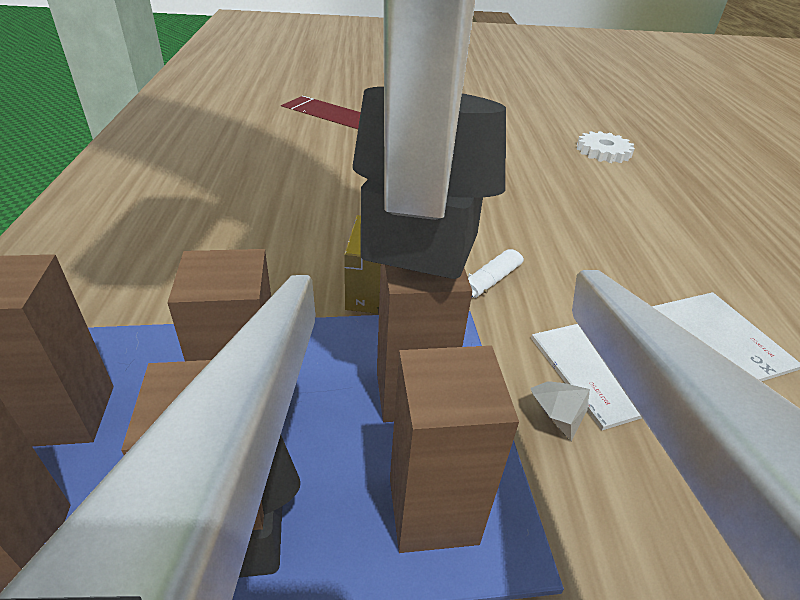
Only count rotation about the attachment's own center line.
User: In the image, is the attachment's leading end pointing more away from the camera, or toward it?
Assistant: away
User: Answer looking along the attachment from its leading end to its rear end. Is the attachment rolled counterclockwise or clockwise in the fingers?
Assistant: counterclockwise
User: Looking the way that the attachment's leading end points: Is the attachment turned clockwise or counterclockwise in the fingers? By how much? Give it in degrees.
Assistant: clockwise, 9°
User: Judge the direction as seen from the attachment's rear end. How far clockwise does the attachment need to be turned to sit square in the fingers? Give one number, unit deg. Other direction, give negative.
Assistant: -9
